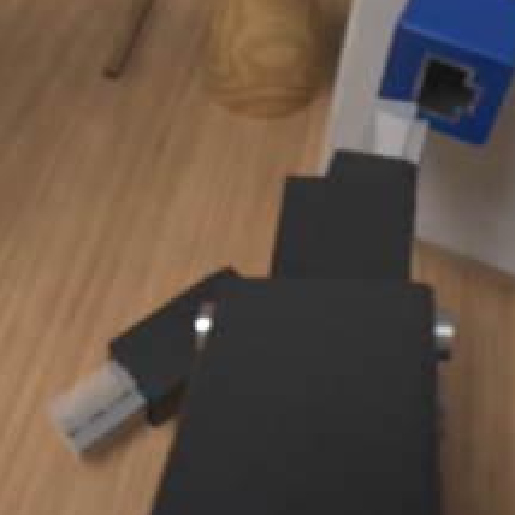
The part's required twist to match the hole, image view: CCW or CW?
CW

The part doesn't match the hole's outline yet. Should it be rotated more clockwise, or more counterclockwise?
It should be rotated more clockwise.

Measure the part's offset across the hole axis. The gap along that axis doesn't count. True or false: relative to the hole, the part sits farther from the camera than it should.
True

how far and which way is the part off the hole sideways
4.7 mm left

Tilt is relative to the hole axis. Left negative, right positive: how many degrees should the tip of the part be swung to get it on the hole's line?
4.4°
